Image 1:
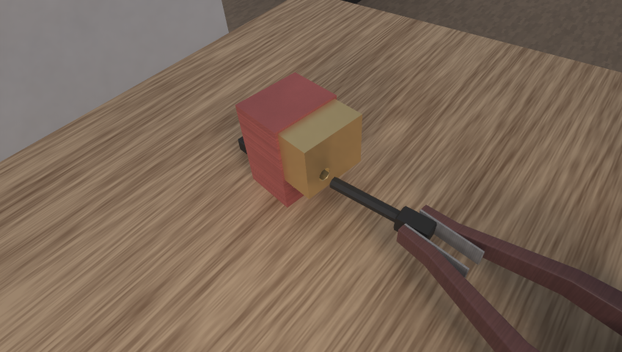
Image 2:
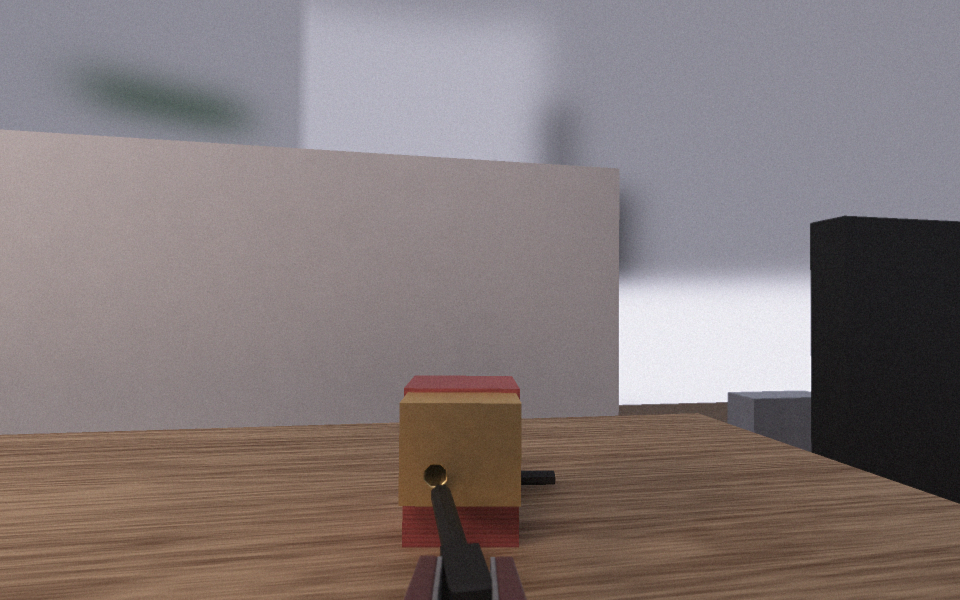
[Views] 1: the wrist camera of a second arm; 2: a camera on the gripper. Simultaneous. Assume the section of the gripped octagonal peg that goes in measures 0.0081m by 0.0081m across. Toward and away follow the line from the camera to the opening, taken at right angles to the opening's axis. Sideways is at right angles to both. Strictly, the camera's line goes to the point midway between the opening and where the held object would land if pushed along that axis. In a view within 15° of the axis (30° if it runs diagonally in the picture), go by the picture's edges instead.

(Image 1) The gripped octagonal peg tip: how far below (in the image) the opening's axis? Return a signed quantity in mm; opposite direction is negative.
1
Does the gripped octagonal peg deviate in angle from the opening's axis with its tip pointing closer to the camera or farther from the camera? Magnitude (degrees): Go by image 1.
closer, 7.1 degrees
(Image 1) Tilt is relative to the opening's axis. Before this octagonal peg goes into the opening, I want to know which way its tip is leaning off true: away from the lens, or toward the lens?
Toward the lens
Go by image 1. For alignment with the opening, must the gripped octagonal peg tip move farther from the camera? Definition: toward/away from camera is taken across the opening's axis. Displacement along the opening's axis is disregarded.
no
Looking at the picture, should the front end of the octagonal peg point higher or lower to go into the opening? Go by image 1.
higher
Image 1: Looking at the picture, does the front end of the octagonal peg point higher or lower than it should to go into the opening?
lower
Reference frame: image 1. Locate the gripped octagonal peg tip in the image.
(332, 182)
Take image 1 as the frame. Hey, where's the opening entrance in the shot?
(324, 174)
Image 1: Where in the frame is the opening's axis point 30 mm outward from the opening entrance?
(356, 197)
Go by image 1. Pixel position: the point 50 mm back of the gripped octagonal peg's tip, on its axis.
(396, 216)
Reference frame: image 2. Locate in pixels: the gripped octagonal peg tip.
(440, 493)
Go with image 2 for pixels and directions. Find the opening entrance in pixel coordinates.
(435, 475)
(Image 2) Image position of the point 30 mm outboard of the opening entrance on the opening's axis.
(429, 503)
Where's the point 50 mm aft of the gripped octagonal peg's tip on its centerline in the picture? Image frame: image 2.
(458, 559)
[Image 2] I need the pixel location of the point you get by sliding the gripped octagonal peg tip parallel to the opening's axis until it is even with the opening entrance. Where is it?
(441, 489)
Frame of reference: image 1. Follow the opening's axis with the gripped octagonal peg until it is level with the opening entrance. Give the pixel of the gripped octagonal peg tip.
(327, 178)
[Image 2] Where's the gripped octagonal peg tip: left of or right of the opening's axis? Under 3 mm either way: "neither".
right
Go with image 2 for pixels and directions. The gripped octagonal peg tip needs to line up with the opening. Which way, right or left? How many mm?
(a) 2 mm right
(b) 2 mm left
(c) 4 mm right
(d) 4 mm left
d
